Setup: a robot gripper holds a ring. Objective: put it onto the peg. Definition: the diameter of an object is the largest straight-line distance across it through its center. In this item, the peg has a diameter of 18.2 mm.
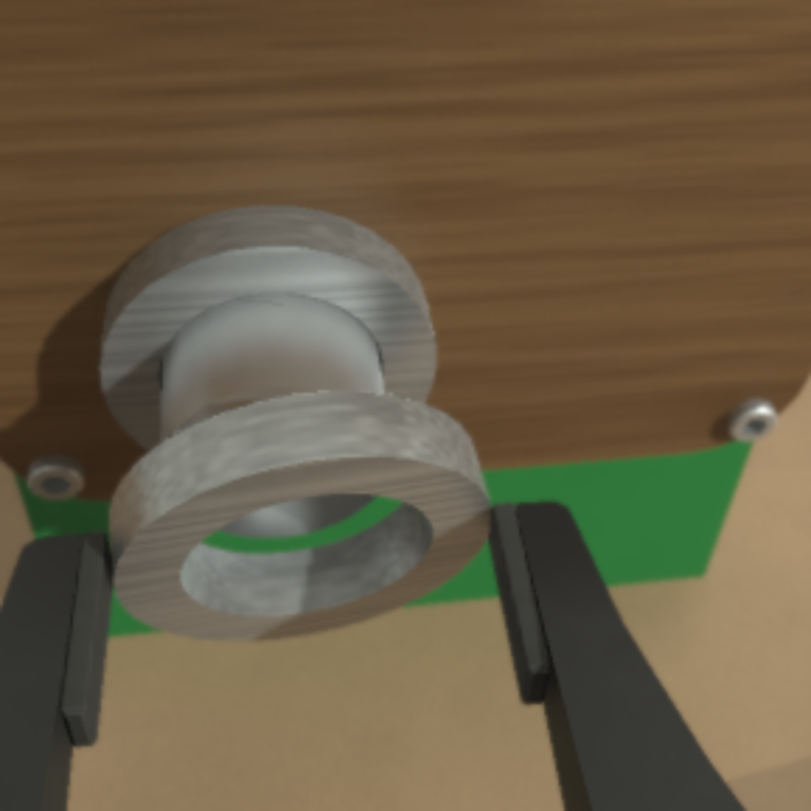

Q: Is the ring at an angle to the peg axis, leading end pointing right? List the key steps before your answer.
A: Leading end at (298, 495)
10 mm back along its center line: (320, 615)
If it were straight, that would be at (307, 606)
The difference has a component of 12.6 px right
At about 14.14 px/mm, that's 12.6 / 14.14 = 0.9 mm
Its tail end leans asin(0.9 / 10) = 5° that way, so its leading end points left
=> No
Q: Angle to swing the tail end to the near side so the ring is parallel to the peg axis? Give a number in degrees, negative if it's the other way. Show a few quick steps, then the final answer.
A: If it were straight, the ring would be seen about 51° from end-on
It's seen about 61° from end-on
Its tail end leans 61 - 51 = 10° to the far side, so its leading end points to the near side
=> 10
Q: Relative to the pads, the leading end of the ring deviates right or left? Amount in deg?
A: Left, 6 deg
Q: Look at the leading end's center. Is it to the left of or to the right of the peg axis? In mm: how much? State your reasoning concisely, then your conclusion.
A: Leading end at (298, 495), peg at (278, 467)
Gap along the axis ≈ 2.7 mm
Pushed straight on, it lands at (296, 468)
Its miss has a component of 17.4 px right
Scale that way ≈ 12.86 px/mm
Offset = 17.4 / 12.86 = 1.4 mm
=> Right, 1.4 mm
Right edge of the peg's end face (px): (393, 457)
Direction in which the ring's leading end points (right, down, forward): [-0.23, -0.78, 0.58]
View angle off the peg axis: 50 deg
